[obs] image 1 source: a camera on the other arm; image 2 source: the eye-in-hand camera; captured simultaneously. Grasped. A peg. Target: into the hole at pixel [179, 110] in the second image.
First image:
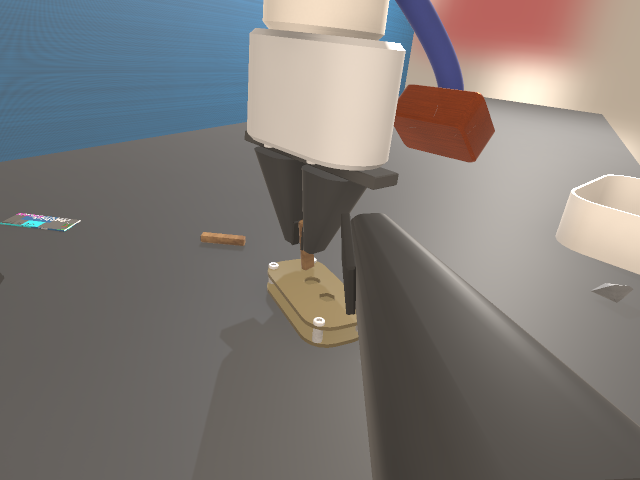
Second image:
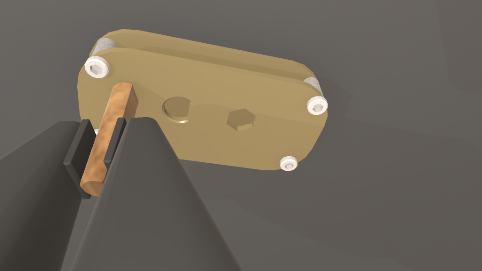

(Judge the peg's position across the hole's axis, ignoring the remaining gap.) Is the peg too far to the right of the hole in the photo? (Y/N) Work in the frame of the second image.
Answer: N
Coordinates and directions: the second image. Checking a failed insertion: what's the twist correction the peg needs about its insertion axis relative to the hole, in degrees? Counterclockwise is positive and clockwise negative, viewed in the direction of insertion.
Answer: -16°
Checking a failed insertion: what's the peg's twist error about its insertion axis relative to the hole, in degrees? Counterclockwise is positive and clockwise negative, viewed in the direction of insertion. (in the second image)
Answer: 16°
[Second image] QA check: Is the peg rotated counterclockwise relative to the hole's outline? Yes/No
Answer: Yes
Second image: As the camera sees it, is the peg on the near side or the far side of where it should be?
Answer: the near side
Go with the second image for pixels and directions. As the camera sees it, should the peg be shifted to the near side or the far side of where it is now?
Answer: the far side
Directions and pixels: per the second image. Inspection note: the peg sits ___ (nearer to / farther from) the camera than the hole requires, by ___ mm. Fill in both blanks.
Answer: Nearer to, 2.5 mm
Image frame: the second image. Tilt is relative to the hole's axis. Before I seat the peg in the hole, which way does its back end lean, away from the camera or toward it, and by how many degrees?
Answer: Away from the camera, by 8 degrees.
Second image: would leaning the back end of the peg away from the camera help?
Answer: no
